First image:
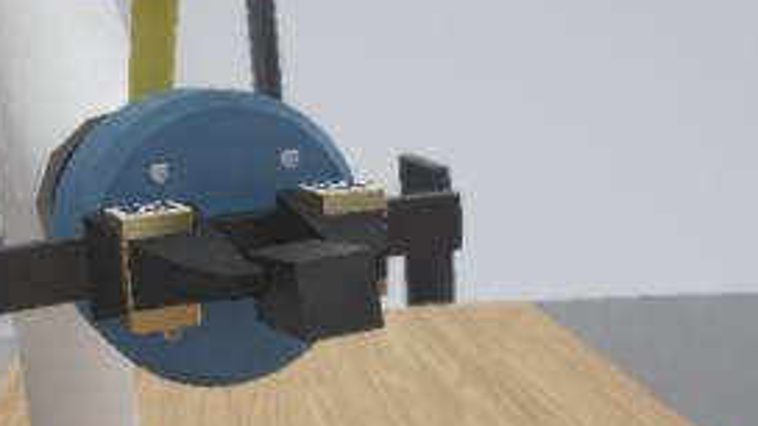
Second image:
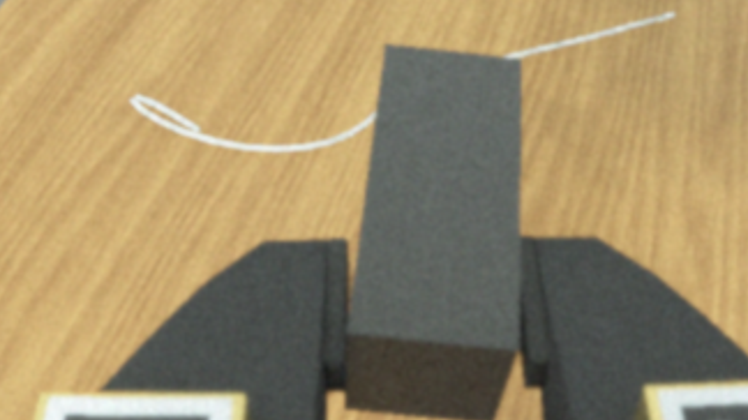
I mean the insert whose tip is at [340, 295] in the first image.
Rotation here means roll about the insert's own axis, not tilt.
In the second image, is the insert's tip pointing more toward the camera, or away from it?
Away
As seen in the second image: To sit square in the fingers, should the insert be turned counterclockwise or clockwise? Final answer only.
Counterclockwise
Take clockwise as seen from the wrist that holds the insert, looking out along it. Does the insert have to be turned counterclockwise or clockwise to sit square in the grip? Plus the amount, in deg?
Counterclockwise, 4°
